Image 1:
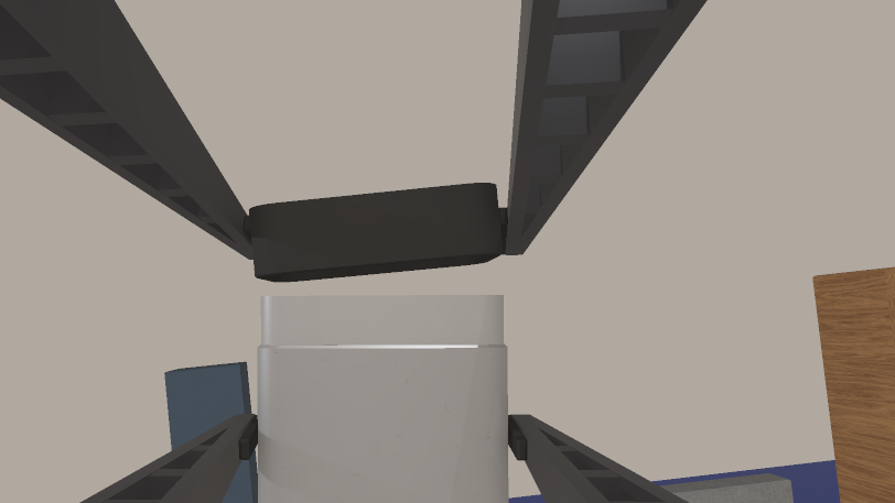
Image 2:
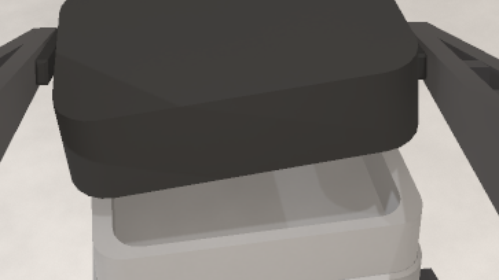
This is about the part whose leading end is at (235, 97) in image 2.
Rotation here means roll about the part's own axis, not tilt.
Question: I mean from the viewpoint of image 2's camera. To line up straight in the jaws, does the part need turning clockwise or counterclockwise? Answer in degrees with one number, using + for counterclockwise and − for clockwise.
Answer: -7
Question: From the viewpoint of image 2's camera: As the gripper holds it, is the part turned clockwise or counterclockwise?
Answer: counterclockwise
